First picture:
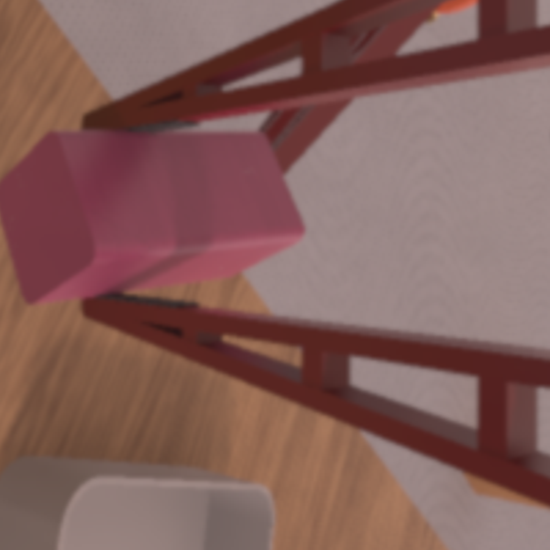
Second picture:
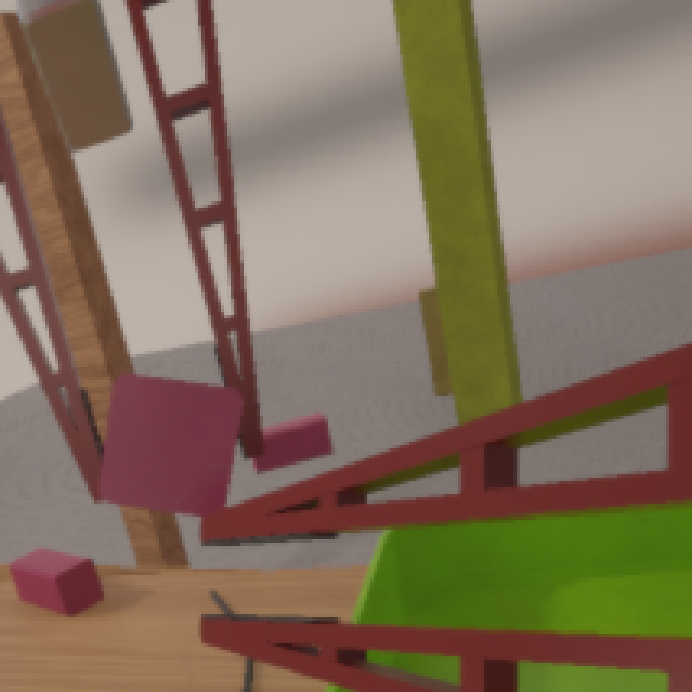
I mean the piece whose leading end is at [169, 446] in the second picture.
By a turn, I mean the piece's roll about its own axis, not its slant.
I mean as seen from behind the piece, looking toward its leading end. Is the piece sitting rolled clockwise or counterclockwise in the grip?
Counterclockwise
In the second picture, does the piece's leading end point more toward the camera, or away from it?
Toward
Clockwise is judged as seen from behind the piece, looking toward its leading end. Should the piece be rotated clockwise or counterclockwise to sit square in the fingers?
Clockwise
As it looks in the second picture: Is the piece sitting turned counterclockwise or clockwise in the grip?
Clockwise
